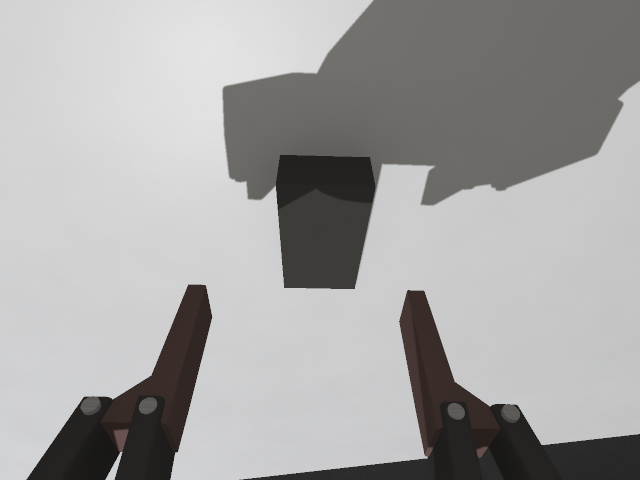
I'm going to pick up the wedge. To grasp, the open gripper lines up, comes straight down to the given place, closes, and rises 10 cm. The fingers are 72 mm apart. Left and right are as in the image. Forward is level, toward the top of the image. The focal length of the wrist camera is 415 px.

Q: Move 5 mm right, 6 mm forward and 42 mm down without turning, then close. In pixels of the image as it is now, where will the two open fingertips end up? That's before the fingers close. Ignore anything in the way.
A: [237, 219] and [401, 224]

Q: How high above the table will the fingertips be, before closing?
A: 15 mm

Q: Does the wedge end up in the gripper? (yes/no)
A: yes
